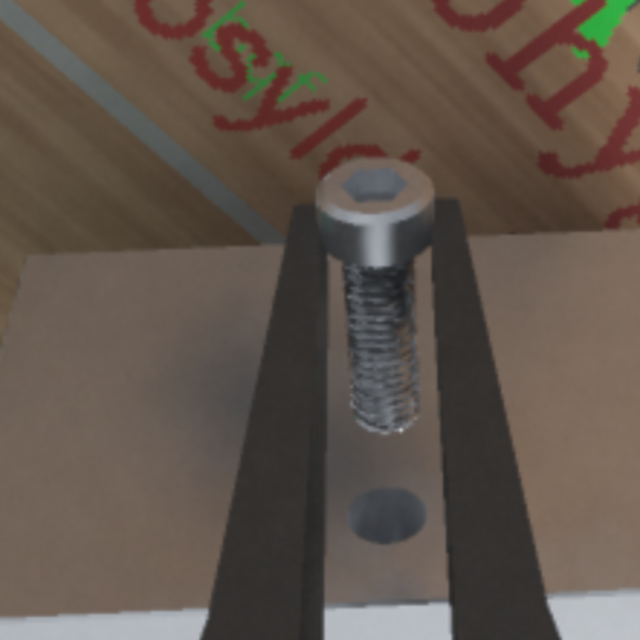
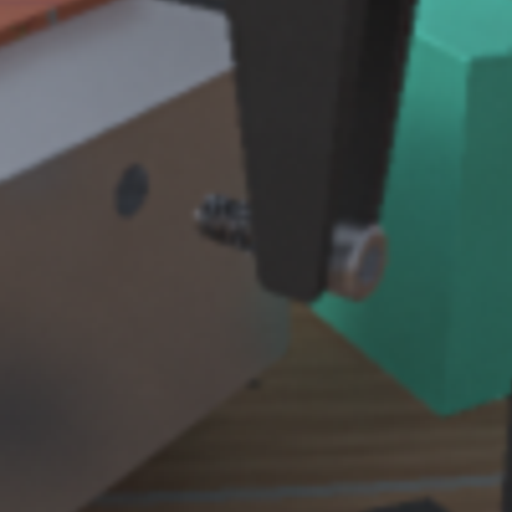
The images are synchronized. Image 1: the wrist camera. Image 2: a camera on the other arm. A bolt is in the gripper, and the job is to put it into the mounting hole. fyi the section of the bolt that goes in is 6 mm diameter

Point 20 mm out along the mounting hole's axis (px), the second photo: [260, 231]
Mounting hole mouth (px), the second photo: [131, 191]

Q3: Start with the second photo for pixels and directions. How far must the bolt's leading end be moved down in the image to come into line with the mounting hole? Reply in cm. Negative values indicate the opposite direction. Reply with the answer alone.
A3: 0.00
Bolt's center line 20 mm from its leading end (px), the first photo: [376, 219]
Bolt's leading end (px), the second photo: [209, 215]
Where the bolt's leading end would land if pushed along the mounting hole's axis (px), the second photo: [129, 190]

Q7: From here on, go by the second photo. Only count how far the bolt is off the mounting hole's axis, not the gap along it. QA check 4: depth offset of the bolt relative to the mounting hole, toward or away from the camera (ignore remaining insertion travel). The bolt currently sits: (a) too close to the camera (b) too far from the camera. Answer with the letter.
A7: a

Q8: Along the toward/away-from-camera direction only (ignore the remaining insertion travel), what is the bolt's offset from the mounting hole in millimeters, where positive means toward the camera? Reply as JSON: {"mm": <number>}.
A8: {"mm": 0.6}
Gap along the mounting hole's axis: 1.26 cm
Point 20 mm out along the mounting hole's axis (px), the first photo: [376, 341]
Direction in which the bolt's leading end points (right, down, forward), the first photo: [0.02, 0.82, 0.57]
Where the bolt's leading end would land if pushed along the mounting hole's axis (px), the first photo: [392, 517]
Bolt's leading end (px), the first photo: [386, 411]
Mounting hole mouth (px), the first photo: [387, 515]
